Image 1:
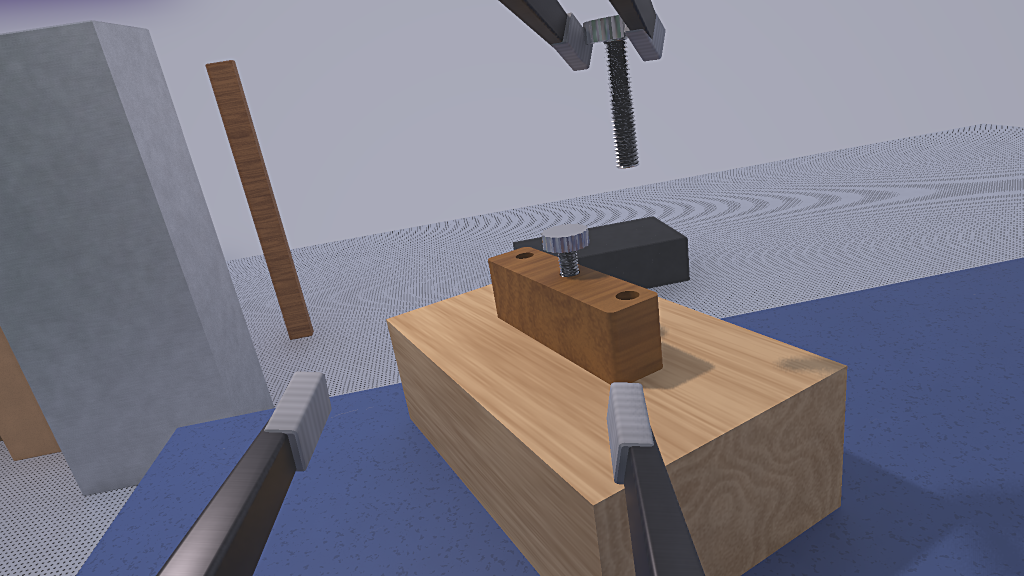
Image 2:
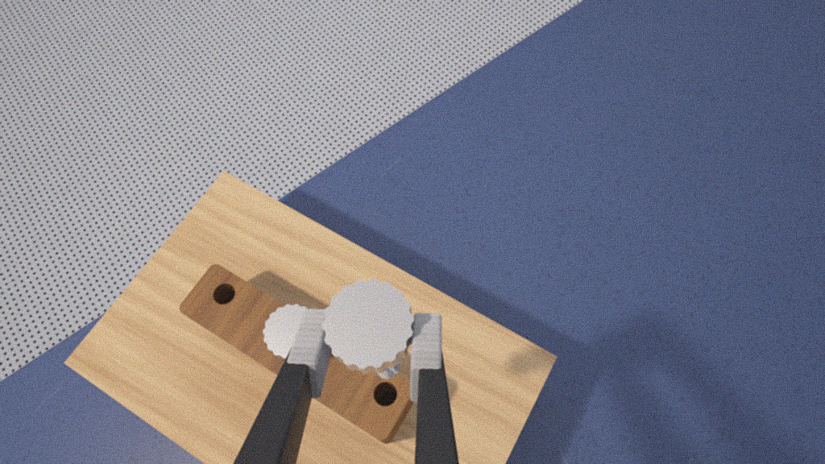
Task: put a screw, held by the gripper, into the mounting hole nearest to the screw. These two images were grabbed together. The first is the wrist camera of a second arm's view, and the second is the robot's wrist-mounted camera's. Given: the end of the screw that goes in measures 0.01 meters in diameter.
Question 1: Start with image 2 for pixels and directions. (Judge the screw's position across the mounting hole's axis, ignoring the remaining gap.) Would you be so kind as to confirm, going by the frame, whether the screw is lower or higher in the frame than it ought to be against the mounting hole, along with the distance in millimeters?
Higher, 2.7 mm
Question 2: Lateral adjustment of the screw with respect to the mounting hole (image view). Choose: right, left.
Left
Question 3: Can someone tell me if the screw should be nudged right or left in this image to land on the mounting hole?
It should be nudged left.
